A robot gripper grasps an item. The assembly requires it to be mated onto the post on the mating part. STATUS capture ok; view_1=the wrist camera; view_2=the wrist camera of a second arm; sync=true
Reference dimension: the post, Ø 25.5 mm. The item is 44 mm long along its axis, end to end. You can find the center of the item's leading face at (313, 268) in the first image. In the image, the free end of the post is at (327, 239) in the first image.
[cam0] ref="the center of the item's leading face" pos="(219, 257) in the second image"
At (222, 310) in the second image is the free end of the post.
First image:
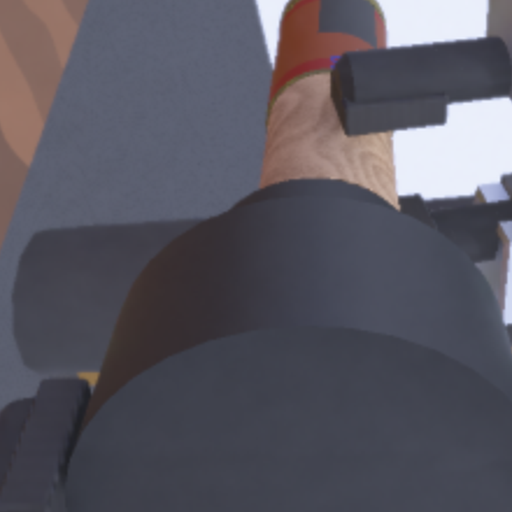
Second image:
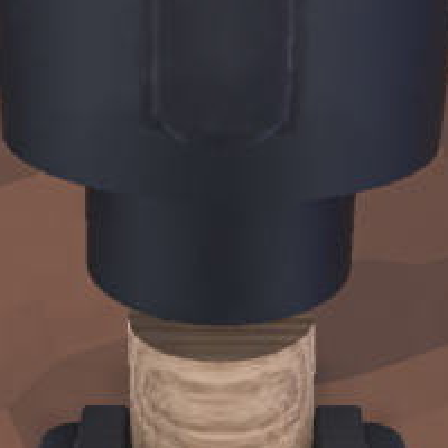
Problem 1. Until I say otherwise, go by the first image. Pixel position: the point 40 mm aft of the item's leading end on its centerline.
(309, 482)

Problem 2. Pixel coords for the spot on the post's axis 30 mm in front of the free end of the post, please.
(323, 379)

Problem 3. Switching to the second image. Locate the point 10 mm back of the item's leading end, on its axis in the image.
(221, 189)

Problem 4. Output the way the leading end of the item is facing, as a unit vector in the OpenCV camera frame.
[-0.03, 0.97, 0.23]

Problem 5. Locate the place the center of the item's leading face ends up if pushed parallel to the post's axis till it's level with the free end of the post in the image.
(219, 303)

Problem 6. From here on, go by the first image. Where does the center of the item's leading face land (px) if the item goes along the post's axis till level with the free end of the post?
(314, 240)

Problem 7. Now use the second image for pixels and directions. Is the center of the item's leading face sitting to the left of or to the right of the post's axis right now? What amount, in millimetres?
0 mm

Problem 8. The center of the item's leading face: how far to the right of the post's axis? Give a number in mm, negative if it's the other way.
0

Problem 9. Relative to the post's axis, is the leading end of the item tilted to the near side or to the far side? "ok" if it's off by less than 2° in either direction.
ok

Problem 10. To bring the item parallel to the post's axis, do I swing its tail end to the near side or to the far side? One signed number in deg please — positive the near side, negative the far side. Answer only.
-1

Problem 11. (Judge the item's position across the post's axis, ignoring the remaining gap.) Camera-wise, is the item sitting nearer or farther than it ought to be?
farther
